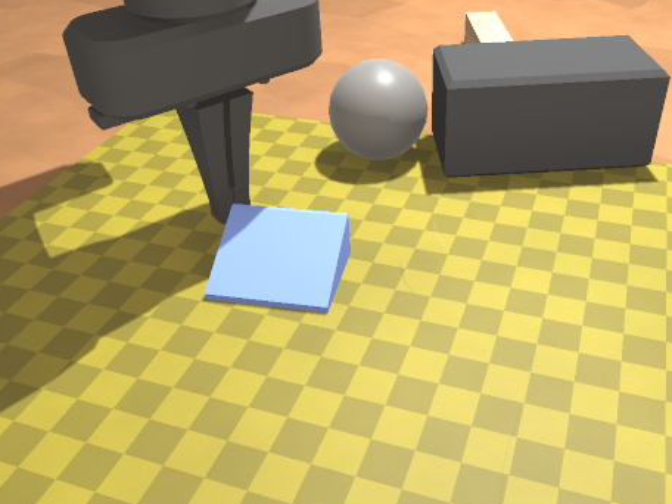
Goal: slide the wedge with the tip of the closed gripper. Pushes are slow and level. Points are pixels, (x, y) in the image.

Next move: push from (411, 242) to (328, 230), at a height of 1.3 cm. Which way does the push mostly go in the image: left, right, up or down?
left

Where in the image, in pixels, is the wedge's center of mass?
(282, 254)

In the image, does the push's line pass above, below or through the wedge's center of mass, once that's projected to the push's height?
Above it

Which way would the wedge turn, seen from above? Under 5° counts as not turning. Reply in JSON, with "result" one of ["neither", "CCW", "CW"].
{"result": "CCW"}
